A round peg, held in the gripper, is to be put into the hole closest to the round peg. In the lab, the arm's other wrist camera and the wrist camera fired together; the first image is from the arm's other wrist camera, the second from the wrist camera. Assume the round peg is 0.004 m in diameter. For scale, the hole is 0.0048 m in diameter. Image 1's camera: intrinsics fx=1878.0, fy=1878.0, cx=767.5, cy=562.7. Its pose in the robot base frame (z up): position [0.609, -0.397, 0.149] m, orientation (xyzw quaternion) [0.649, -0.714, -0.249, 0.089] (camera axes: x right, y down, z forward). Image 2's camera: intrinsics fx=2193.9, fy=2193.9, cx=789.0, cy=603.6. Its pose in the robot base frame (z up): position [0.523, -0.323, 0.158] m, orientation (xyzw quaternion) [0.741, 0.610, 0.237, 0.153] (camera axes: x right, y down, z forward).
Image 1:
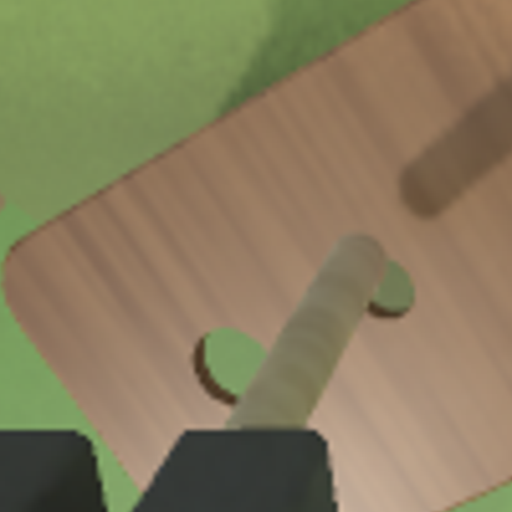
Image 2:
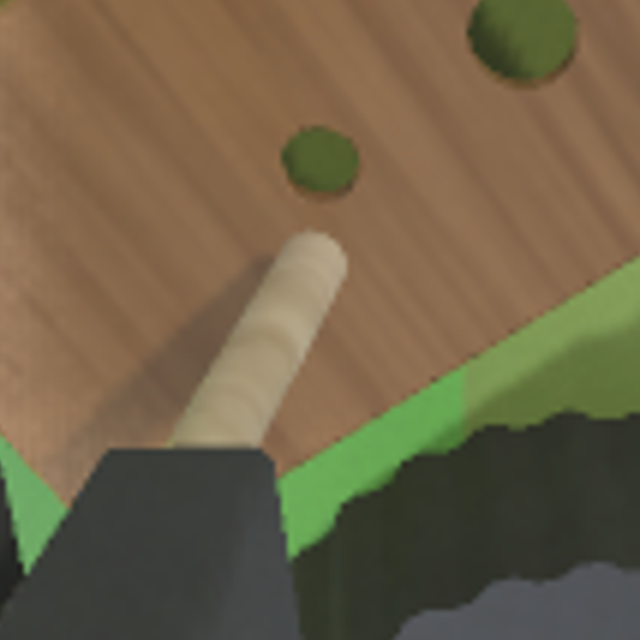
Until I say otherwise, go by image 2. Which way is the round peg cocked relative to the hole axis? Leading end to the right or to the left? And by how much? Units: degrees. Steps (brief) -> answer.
Leading end at [313, 263]
20 mm back along its center line: [235, 403]
If it were straight, that would be at [306, 410]
The difference has a component of 71.3 px to the left
At about 19.67 px/mm, that's 71.3 / 19.67 = 3.6 mm
Its tail end leans asin(3.6 / 20) = 10° that way, so its leading end points to the right
Answer: 10 degrees right
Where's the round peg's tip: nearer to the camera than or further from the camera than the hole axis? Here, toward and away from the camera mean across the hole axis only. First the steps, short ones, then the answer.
Image 2: leading end at [313, 263], hole at [320, 166]
Image 1: leading end at [359, 259], hole at [382, 288]
Let g be the gap along the axis, d the offset away from image 2's camera, and s the offset to the right in image 2
s ≈ -0.1 mm
In image 2 it looks 5.8 mm out along the axis: 0.34 g + 0.94 d = 5.8
In image 1 it looks -0.2 mm out along the axis: 0.51 g - 0.67 d + 0.54 s = -0.2
Solving: g = 5.3 mm, d = 4.3 mm
Answer: further
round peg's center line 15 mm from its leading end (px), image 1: [310, 346]
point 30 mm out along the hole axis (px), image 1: [196, 462]
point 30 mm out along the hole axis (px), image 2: [310, 376]
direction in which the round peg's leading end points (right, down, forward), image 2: [0.02, -0.50, 0.86]
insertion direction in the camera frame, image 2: [-0.16, -0.52, 0.84]
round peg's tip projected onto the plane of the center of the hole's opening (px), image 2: [315, 230]
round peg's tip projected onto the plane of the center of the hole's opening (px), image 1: [387, 235]
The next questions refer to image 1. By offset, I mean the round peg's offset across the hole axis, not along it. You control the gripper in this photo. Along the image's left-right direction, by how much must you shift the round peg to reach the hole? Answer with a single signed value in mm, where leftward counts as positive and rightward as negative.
+0.7 mm
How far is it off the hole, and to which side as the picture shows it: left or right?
0.7 mm to the right
